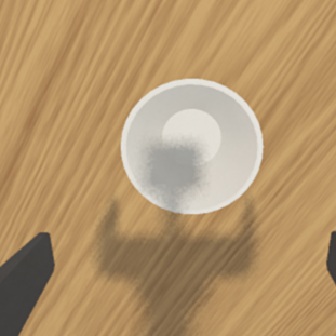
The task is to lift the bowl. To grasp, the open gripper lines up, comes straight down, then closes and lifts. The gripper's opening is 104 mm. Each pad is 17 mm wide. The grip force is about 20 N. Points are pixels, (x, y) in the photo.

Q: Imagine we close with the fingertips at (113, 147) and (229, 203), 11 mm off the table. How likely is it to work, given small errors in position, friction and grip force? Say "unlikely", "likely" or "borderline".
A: borderline
